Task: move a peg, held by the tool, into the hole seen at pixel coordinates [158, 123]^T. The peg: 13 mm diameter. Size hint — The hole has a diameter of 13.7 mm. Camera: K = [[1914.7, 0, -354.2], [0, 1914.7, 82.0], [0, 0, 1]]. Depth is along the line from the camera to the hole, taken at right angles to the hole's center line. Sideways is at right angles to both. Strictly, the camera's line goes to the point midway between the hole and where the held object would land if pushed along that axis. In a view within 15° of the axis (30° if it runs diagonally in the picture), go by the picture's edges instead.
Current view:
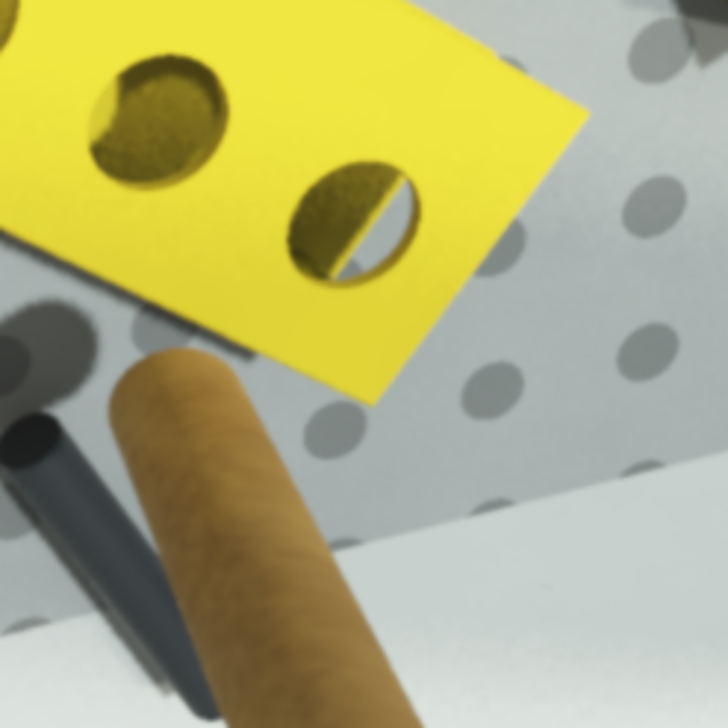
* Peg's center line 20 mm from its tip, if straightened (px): [272, 530]
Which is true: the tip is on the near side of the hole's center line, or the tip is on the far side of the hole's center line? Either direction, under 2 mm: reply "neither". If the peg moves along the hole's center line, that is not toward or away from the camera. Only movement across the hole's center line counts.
Far side
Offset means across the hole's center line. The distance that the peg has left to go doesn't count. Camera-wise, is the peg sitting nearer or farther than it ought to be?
farther
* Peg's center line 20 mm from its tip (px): [230, 526]
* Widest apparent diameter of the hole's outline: 152 px
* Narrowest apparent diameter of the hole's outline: 126 px
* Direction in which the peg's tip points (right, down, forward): [0.03, -0.35, 0.94]
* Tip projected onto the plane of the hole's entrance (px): [163, 391]
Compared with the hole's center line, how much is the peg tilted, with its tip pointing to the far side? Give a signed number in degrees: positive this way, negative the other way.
9
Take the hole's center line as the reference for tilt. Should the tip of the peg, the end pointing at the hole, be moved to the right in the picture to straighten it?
No
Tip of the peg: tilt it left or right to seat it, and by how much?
Left by 7°
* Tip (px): [176, 407]
